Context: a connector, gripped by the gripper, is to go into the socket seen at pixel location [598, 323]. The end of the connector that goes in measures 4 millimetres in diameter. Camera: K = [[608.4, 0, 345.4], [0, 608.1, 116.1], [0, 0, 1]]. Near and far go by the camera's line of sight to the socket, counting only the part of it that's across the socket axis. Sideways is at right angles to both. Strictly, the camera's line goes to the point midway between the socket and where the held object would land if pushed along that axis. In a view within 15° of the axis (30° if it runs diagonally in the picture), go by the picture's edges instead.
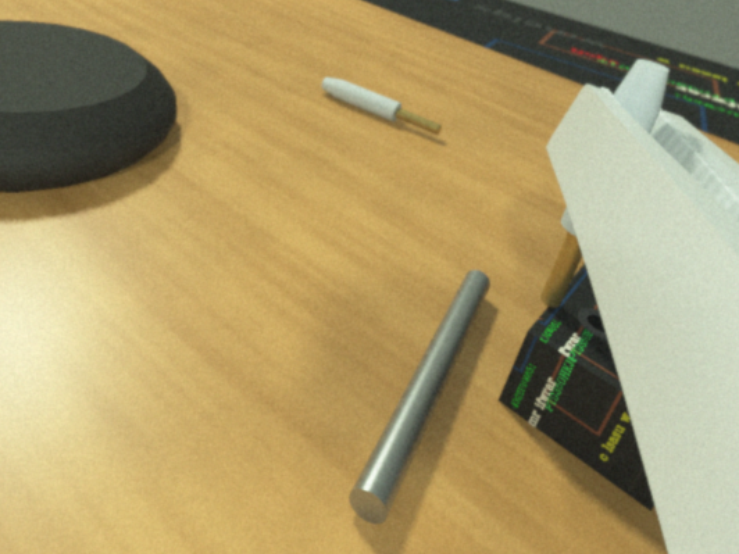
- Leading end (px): [549, 302]
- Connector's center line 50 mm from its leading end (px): [651, 68]
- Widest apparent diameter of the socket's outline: 26 px
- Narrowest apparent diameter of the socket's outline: 13 px
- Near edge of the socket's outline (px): [596, 329]
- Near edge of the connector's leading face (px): [547, 306]
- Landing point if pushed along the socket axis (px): [549, 303]
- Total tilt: 0°
